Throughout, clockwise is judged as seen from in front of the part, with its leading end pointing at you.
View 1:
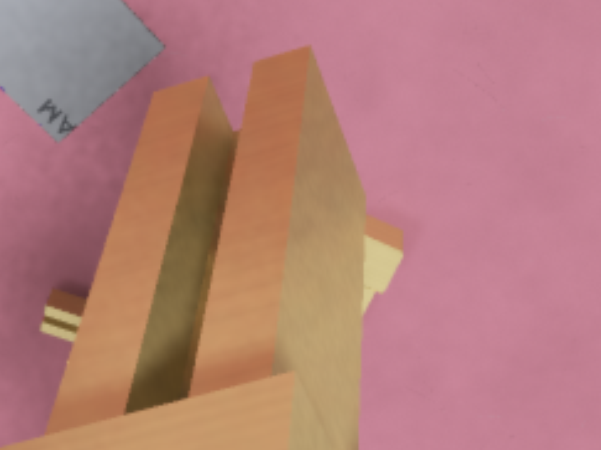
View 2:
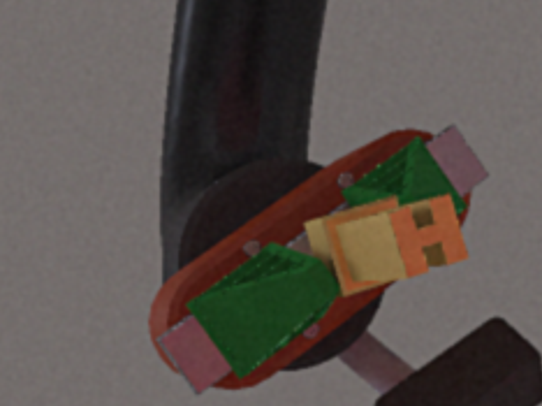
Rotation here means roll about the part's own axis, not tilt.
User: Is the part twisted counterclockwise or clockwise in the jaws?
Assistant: clockwise
